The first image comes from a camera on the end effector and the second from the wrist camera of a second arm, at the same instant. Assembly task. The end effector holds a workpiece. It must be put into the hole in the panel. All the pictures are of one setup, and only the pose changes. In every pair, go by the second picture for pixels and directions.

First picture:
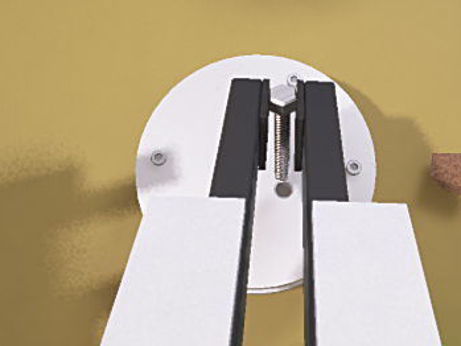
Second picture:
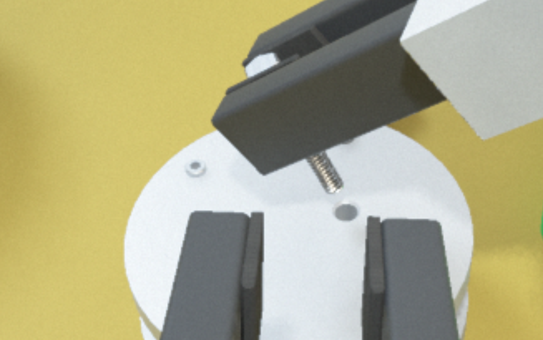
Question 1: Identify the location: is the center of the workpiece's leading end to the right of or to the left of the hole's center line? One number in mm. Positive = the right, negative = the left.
-2.4
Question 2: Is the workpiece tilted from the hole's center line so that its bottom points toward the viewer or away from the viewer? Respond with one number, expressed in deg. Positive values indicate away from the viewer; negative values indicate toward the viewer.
-8

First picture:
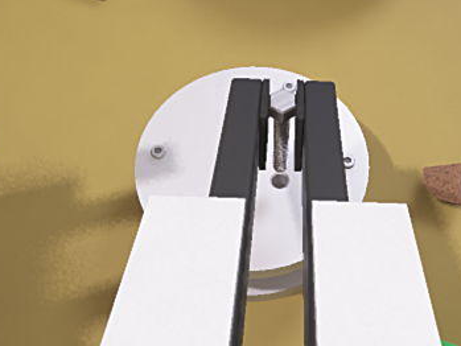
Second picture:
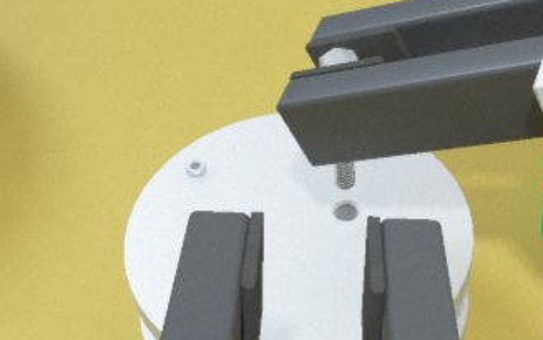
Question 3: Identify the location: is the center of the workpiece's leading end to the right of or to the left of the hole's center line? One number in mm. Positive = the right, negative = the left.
0.0
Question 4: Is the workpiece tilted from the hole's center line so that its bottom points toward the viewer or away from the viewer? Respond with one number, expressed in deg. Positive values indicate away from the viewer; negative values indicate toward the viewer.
0

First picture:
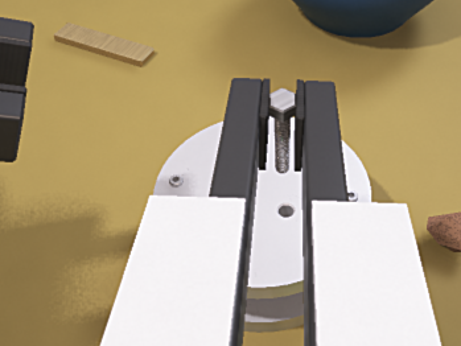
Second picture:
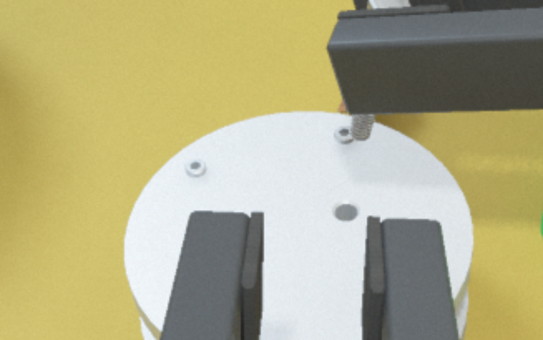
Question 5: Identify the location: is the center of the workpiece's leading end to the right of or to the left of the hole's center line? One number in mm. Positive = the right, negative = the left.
3.6
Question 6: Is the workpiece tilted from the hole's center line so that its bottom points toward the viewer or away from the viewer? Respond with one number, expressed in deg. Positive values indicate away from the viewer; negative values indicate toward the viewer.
3
